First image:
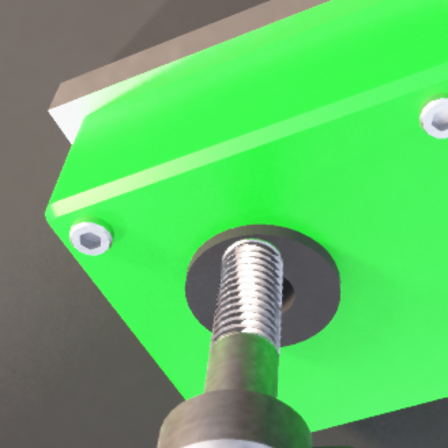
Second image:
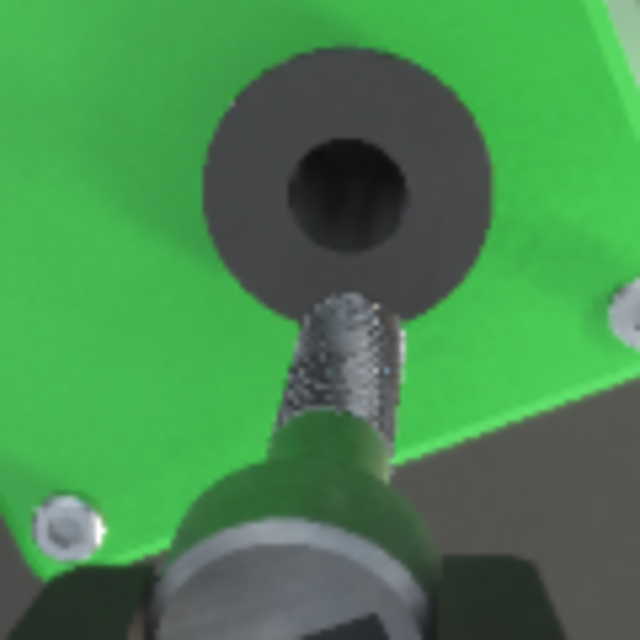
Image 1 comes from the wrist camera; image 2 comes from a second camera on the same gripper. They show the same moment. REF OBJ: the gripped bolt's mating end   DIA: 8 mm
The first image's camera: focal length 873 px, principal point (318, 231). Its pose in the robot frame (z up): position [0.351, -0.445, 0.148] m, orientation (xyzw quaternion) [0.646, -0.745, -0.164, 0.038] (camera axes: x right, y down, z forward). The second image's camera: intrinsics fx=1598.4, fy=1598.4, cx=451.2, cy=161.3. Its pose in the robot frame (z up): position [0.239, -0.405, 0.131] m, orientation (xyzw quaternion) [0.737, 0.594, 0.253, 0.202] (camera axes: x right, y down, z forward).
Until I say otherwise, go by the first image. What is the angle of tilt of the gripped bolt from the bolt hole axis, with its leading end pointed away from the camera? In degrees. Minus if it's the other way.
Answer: 4

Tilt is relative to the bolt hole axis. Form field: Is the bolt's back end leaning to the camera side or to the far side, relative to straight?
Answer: The back end leans 4° to the camera side.

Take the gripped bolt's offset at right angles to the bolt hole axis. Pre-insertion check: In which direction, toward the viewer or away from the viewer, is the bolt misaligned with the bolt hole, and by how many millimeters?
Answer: Toward the viewer, 9.5 mm

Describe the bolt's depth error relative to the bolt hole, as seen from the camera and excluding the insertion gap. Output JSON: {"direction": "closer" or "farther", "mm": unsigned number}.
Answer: {"direction": "closer", "mm": 9.5}
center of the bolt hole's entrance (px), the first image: (262, 294)
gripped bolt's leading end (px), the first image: (252, 262)
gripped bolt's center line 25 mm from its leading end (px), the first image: (239, 407)
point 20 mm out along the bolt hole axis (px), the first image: (254, 408)
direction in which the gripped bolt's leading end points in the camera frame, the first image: [-0.01, -0.57, 0.82]
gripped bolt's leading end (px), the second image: (353, 340)
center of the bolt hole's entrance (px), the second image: (347, 196)
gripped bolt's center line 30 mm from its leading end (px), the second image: (305, 579)
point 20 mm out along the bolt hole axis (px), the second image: (320, 288)
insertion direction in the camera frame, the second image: [0.02, -0.26, 0.96]
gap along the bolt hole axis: 4.2 mm
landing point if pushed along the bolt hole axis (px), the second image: (357, 319)
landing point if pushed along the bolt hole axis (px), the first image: (254, 241)
